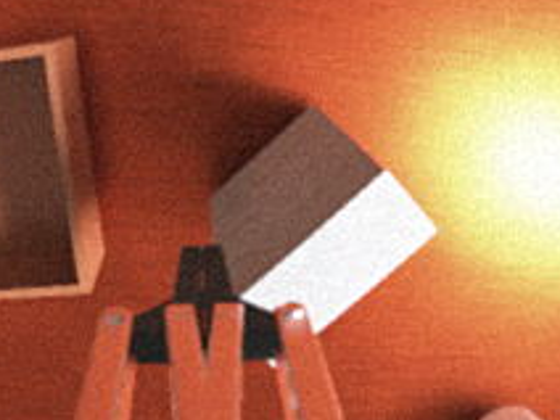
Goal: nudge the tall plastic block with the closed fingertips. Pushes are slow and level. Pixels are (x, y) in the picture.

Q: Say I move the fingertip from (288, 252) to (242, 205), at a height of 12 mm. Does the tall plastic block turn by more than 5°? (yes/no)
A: yes
